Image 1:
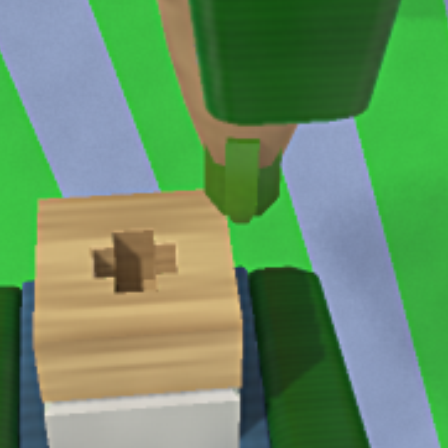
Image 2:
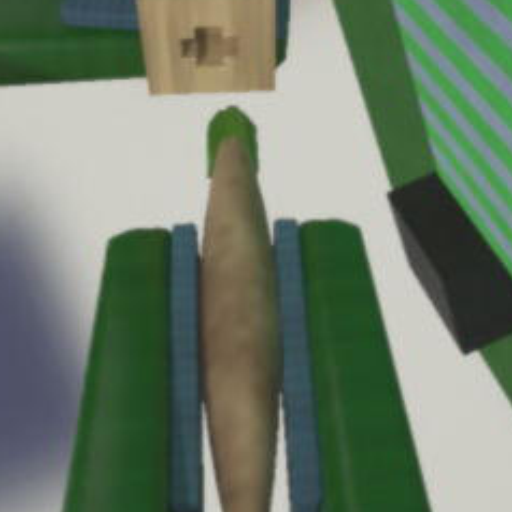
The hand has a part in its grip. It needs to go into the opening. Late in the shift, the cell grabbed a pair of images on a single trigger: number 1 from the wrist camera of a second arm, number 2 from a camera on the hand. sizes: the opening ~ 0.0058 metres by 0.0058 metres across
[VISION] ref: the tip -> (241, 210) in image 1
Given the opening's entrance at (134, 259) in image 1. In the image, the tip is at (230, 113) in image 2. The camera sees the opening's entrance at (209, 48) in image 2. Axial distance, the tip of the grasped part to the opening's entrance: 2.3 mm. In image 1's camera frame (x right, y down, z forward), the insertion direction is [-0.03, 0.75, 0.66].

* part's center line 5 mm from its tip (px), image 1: (243, 155)
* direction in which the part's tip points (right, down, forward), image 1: [-0.03, 0.75, 0.66]
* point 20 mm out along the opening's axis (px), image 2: (213, 205)
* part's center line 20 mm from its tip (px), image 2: (237, 272)
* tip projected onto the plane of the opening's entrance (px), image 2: (229, 97)
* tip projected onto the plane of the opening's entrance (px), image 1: (240, 233)
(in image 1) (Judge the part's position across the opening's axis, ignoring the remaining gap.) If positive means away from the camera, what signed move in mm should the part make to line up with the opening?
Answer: -2.4 mm
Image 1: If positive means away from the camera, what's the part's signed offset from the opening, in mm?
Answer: +2.4 mm
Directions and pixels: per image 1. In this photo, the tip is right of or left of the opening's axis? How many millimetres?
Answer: 7.4 mm right
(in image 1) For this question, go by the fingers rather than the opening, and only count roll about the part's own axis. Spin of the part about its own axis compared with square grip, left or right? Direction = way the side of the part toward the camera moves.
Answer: left
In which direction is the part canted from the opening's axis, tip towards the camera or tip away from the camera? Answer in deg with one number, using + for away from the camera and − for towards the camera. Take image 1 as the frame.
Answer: 0
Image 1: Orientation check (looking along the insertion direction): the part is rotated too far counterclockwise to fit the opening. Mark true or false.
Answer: False
